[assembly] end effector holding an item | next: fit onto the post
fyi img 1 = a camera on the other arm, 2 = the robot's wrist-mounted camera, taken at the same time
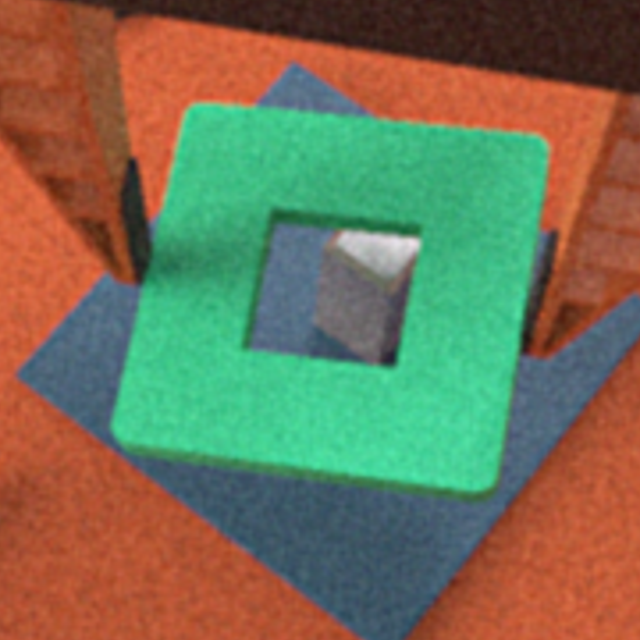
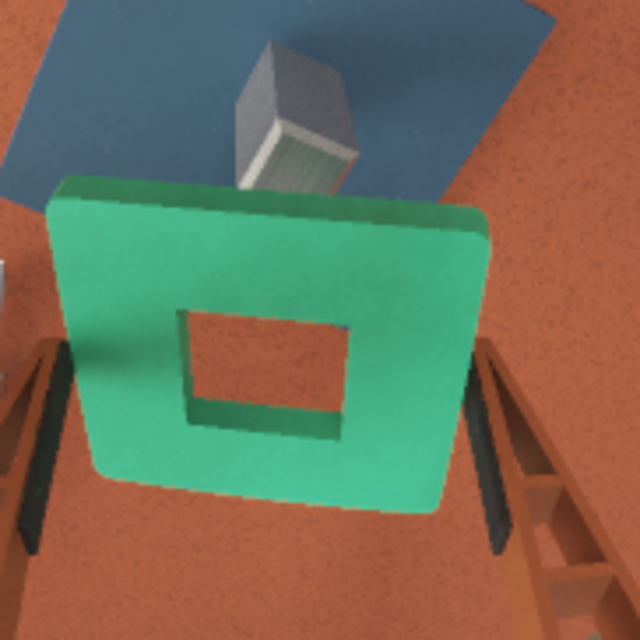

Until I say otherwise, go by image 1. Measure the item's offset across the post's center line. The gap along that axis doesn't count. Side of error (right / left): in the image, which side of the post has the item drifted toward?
Left
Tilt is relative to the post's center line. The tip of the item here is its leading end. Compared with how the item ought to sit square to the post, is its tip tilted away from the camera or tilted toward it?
Away from the camera
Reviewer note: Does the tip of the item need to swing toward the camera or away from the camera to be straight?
The tip needs to swing 2° toward the camera.
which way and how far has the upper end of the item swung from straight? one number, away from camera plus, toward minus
-2°
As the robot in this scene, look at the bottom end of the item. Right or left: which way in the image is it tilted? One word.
right
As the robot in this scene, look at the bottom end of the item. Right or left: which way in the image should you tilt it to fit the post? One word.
left
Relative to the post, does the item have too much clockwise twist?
No.
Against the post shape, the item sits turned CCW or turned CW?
CCW
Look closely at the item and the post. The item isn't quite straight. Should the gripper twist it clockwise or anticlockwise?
clockwise
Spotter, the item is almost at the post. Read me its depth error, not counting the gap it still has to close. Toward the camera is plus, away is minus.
+20 mm
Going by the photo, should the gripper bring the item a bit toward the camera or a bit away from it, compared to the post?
A bit away from the camera, 20 mm.
